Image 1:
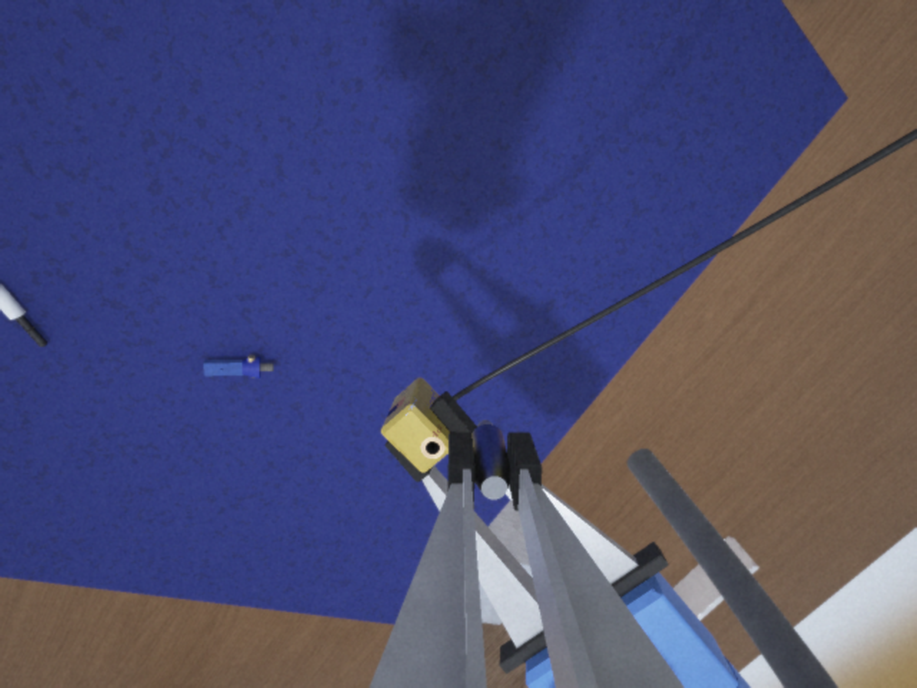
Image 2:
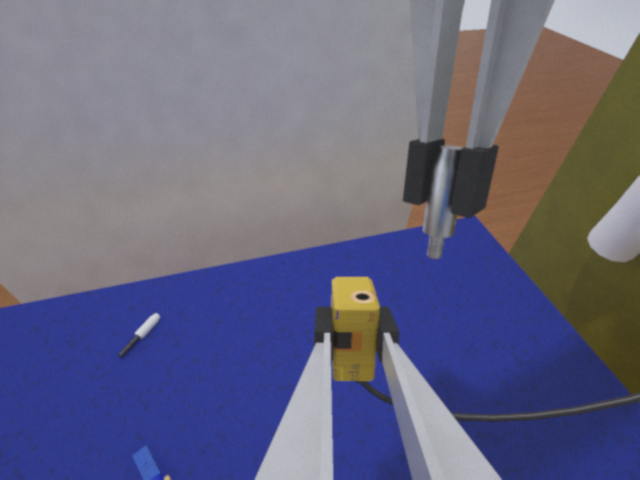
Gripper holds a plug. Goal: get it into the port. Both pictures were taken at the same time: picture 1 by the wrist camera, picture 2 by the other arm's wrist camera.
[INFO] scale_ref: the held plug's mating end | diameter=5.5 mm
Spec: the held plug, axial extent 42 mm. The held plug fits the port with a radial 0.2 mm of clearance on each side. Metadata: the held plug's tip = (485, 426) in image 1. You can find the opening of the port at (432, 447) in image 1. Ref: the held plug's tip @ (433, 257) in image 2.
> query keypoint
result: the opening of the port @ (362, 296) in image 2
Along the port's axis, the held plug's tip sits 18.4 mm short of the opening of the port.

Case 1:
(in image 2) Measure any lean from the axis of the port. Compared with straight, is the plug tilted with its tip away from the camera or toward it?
It's tilted with its tip away from the camera.
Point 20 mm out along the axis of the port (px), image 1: (428, 471)
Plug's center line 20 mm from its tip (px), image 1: (488, 451)
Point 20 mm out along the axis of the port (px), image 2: (365, 252)
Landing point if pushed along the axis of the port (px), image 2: (428, 297)
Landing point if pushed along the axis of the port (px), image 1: (483, 408)
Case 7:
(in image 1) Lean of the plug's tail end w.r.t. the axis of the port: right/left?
Right
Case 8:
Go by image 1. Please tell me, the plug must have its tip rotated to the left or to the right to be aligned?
To the right.
